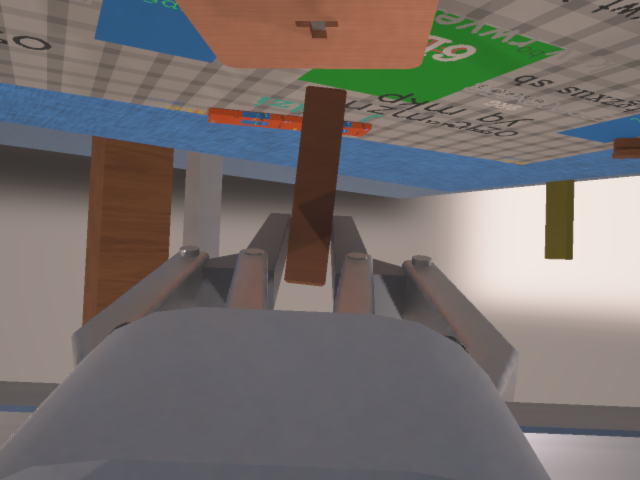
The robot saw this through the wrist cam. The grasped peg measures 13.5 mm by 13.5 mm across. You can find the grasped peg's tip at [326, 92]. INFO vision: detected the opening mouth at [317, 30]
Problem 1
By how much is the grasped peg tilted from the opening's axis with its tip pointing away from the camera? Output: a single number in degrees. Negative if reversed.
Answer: -1
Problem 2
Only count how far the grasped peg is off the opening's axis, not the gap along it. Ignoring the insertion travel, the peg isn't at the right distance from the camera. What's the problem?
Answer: It's too far from the camera.
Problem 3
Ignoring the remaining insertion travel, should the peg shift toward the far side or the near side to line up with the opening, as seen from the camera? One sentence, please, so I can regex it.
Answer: It should shift toward the near side.
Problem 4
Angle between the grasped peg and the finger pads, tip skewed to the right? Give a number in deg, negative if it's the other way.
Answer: 4
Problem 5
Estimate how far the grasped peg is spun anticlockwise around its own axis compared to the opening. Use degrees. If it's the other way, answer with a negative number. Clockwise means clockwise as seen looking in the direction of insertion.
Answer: -5
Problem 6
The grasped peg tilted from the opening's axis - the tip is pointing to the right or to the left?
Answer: Right
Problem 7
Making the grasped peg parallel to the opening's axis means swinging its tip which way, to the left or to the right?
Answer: Left
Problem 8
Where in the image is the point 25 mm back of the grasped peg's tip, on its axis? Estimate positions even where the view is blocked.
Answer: [318, 165]
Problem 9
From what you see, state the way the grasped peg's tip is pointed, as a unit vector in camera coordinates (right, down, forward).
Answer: [0.11, -0.99, 0.03]
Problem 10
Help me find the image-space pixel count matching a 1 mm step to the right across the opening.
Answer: 3.0
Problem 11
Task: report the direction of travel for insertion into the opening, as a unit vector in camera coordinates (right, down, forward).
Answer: [0.04, -1.00, 0.04]
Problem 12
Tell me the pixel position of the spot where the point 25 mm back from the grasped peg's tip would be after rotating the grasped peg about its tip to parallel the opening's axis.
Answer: [323, 165]
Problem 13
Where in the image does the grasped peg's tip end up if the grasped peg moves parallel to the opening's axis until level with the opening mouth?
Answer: [328, 33]
